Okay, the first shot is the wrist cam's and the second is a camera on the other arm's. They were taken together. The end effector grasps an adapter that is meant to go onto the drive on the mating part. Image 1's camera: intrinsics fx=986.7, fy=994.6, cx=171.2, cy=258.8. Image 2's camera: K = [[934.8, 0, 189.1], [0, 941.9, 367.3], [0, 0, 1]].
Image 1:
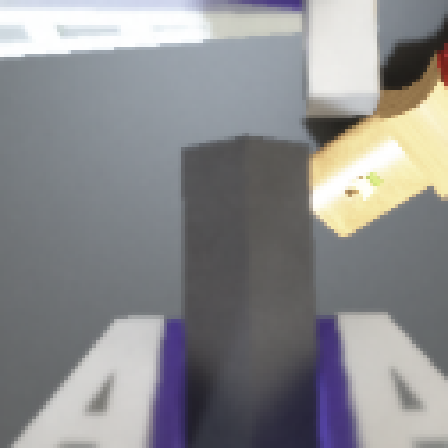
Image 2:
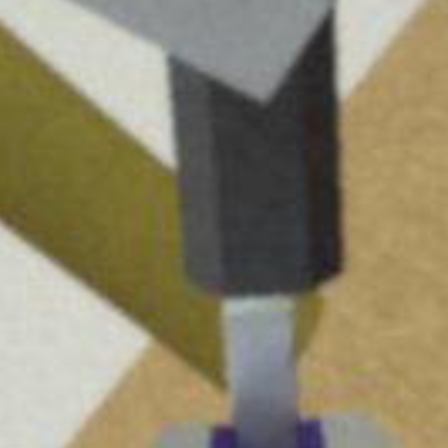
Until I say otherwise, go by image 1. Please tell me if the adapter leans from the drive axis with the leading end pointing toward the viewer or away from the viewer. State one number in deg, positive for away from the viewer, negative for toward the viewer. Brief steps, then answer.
If it were straight, the adapter would be seen about 75° from end-on
It's seen about 75° from end-on
Its rear end leans 75 - 75 = 0°
So: 0
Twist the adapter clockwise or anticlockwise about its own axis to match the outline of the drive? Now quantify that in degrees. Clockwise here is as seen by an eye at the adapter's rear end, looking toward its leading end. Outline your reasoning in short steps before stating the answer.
Across its leading end, its midline runs from (184, 156) to (308, 152)
Matched to the drive, that would run from (184, 156) to (308, 152)
So it's rolled about 0°
So: 0°
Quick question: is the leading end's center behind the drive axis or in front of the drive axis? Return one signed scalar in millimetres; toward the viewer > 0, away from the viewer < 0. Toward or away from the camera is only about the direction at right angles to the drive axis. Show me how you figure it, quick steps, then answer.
Image 1: leading end at (245, 154), drive at (342, 105)
Image 2: leading end at (265, 281), drive at (257, 302)
Let g be the gap along the axis, d the offset away from image 1's camera, and s the offset to the right in image 1
s ≈ -8.9 mm
In image 1 it looks 3.8 mm out along the axis: 0.95 g + 0.31 d + 0.02 s = 3.8
In image 2 it looks 0.7 mm across the axis (right is positive): 1.0 d - 0.05 s = 0.7
Solving: g = 4.1 mm, d = 0.3 mm
So: -0.3
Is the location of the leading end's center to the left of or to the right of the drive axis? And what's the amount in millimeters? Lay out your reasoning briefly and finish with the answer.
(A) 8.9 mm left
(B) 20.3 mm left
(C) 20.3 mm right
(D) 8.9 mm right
Leading end at (245, 154), drive at (342, 105)
Gap along the axis ≈ 4.1 mm
Pushed straight on, it lands at (244, 111)
Its miss has a component of 97.4 px to the left
Scale that way ≈ 10.96 px/mm
Offset = 97.4 / 10.96 = 8.9 mm
So: A
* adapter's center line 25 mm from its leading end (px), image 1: (252, 432)
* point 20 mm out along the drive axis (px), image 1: (351, 325)
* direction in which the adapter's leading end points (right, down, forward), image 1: [-0.01, -0.99, 0.16]
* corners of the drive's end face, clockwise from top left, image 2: (224, 296), (290, 291), (293, 308), (222, 313)
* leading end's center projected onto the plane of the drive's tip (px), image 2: (268, 328)
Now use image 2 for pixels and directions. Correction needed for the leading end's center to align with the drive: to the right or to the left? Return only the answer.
left
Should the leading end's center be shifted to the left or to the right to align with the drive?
left
